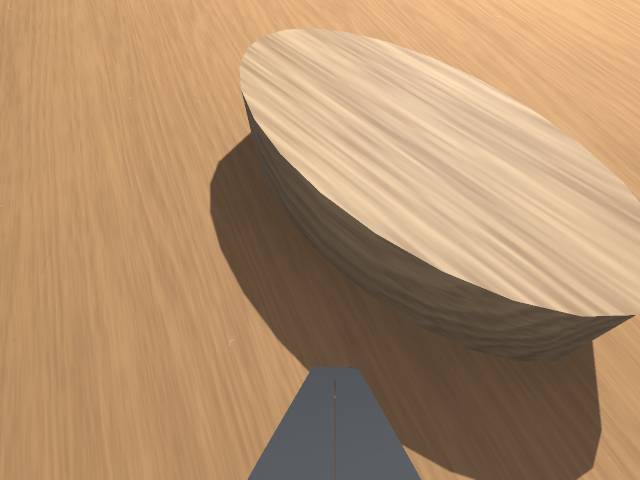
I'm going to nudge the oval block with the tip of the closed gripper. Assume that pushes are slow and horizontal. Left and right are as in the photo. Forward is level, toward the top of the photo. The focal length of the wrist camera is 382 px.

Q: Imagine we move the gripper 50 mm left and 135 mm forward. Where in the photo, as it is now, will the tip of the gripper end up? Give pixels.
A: (235, 111)

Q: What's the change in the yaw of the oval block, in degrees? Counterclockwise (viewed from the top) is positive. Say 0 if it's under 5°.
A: 0

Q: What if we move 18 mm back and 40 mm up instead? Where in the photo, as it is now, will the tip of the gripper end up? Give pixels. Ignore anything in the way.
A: (336, 407)
